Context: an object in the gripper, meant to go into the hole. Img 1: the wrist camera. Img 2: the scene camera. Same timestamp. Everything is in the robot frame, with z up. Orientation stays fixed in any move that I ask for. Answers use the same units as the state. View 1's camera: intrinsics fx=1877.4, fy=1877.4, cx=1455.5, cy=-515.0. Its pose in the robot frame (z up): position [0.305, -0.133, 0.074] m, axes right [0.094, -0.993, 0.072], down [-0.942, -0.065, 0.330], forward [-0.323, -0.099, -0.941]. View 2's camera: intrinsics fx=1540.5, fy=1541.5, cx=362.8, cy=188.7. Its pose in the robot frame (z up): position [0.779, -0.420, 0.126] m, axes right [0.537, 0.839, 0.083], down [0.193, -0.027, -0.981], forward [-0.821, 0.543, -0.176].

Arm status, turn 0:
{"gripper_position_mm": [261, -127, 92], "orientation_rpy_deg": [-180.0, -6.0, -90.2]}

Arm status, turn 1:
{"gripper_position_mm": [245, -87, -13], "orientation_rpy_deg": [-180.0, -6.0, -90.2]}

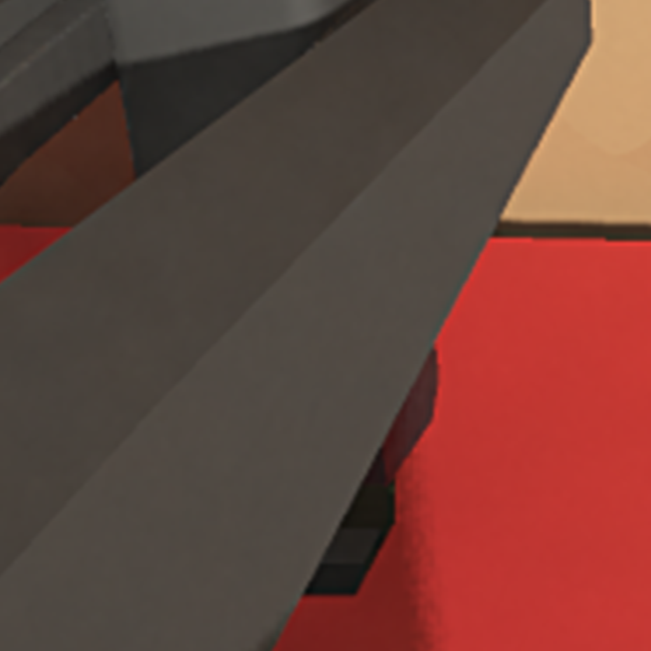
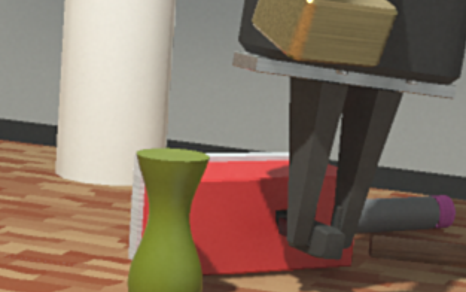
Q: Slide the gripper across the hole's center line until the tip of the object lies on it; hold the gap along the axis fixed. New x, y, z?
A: [245, -85, -11]
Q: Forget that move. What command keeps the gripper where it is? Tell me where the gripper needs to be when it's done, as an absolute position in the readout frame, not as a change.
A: [245, -87, -13]
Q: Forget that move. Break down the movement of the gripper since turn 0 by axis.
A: [-16, 40, -105]
